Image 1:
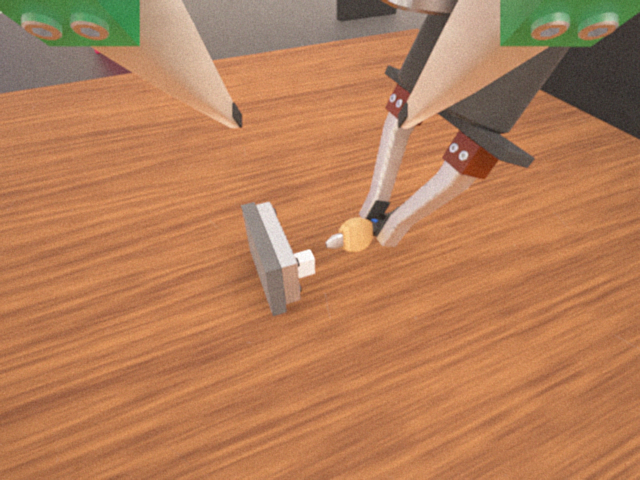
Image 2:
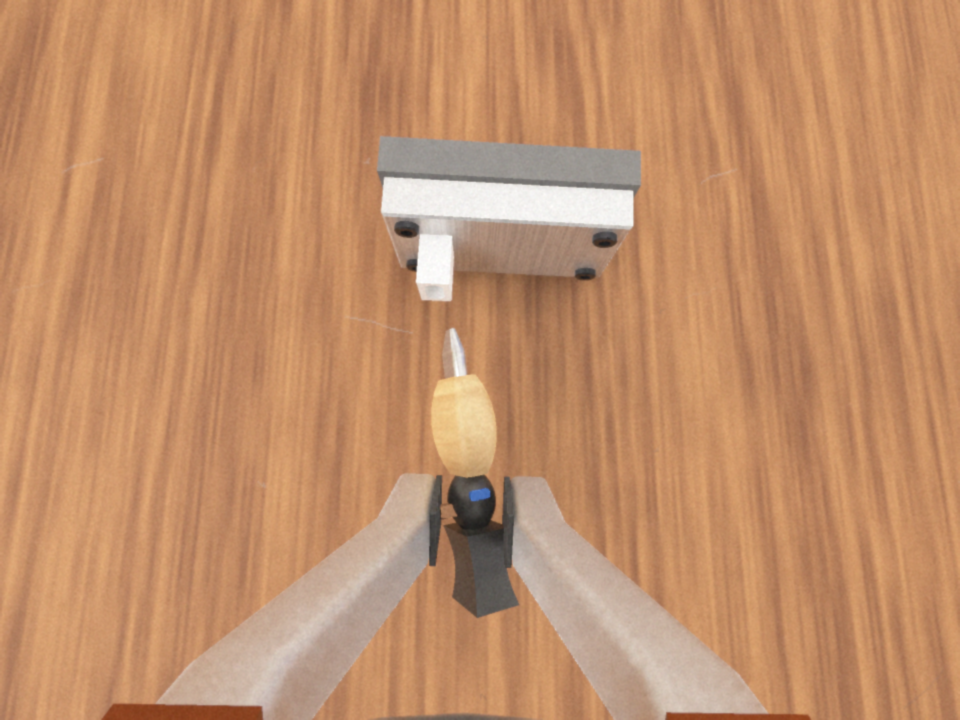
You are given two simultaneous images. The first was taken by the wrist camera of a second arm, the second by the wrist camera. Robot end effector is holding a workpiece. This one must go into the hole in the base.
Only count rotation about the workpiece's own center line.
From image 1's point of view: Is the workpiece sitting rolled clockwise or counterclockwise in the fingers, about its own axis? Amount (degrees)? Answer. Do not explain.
22° counterclockwise

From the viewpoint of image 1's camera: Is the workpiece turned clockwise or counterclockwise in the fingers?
counterclockwise

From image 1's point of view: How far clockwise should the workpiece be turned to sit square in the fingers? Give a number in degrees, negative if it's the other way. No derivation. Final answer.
22

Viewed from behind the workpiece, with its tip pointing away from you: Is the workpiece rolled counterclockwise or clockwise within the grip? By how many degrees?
22° clockwise
